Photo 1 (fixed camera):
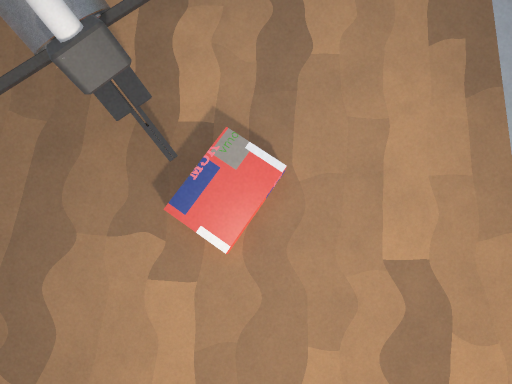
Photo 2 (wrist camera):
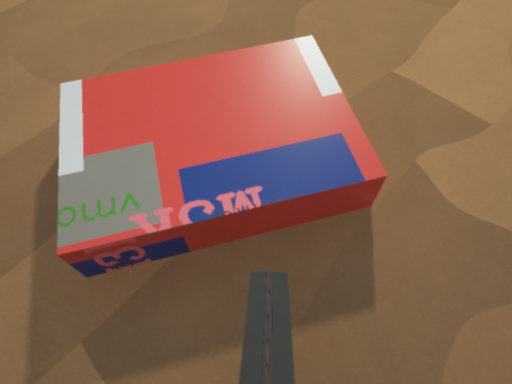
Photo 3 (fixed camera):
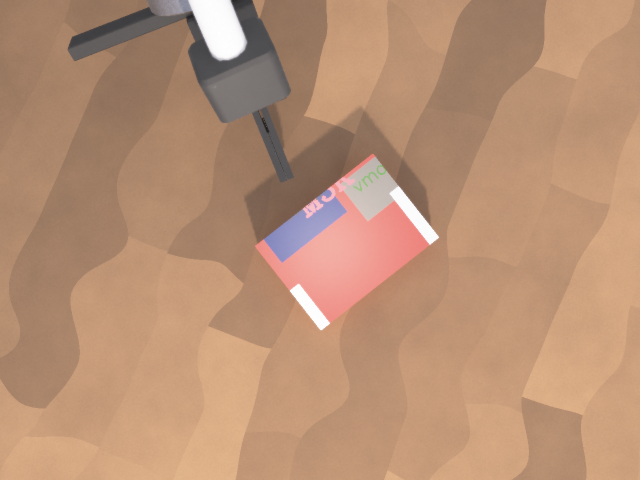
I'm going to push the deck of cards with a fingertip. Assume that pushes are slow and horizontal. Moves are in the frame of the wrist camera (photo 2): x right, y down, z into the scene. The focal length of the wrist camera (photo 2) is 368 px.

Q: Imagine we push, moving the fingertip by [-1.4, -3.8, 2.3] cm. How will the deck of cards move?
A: It slides along with almost no turn.
